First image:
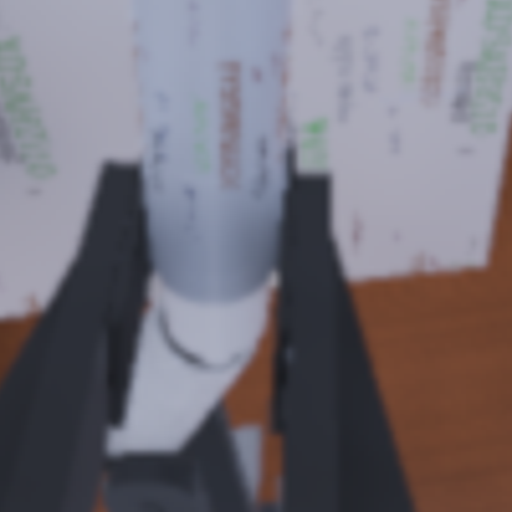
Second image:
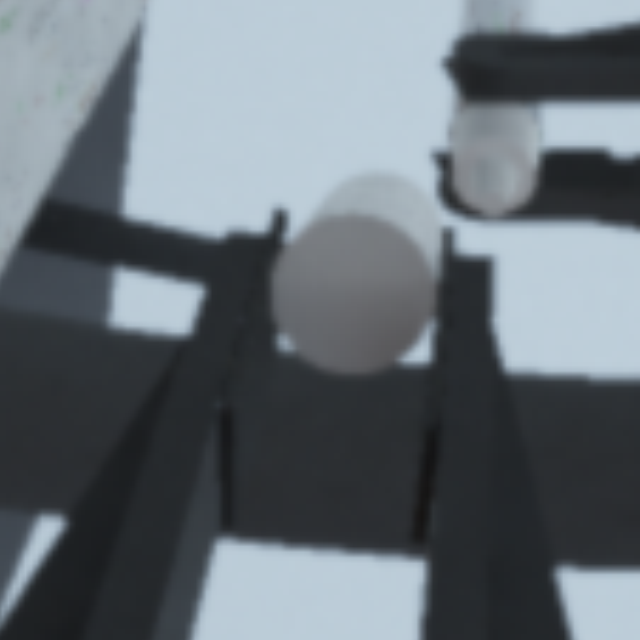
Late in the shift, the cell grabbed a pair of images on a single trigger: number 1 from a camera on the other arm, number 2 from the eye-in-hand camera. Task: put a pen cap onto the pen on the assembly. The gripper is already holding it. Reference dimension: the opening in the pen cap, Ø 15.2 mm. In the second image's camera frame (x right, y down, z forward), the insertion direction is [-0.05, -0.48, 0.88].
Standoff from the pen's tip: 18.6 mm

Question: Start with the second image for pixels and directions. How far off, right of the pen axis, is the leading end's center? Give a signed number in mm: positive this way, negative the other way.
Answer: -15.7
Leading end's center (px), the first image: (206, 324)
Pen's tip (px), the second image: (493, 204)
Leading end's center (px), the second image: (378, 234)
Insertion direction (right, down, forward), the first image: [0.10, -0.61, -0.78]
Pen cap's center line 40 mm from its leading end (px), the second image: (356, 287)
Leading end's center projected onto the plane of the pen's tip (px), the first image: (205, 258)

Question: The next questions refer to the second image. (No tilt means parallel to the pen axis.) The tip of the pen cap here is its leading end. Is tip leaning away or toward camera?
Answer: away

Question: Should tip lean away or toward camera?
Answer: toward
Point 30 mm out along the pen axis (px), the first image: (218, 448)
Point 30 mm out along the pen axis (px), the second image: (490, 307)
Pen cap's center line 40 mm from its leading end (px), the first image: (134, 428)
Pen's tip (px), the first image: (216, 352)
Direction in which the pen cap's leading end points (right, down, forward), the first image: [0.43, -0.56, -0.71]

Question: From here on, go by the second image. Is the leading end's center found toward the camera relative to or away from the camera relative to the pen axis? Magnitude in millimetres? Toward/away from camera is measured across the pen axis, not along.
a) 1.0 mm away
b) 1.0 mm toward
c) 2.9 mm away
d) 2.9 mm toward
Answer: d
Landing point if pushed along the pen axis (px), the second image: (389, 174)

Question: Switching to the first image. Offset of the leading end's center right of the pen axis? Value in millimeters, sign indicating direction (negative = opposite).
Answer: -1.4

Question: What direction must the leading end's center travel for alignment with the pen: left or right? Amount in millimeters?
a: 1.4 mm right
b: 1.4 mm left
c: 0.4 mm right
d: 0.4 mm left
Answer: a

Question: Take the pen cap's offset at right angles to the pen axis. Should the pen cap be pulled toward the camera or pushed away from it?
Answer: pulled

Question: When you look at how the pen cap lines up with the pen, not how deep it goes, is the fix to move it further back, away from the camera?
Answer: No
